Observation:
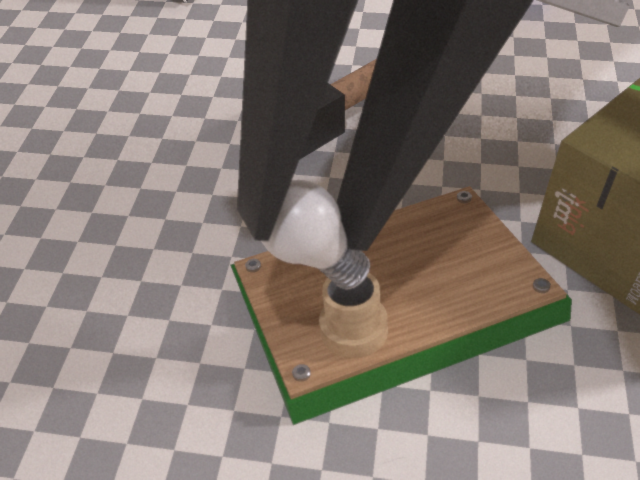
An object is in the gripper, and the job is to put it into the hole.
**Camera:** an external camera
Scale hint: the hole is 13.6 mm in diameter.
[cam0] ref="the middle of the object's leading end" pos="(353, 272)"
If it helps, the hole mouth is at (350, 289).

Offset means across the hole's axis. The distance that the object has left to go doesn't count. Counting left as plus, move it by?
1 mm

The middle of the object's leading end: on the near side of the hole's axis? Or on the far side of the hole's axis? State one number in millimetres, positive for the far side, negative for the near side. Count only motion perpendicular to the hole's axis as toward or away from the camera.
0

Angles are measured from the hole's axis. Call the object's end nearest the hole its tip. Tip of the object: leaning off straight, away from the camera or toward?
Away

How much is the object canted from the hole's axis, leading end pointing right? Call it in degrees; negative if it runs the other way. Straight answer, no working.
31

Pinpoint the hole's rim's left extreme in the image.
(327, 290)

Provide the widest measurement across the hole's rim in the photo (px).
47 px

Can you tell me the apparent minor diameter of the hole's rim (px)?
34 px

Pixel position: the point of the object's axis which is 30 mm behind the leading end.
(288, 212)

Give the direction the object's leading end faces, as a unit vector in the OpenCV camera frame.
[0.59, 0.54, 0.60]

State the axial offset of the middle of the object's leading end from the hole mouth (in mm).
7 mm

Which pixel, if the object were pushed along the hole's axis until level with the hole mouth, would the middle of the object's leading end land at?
(354, 289)
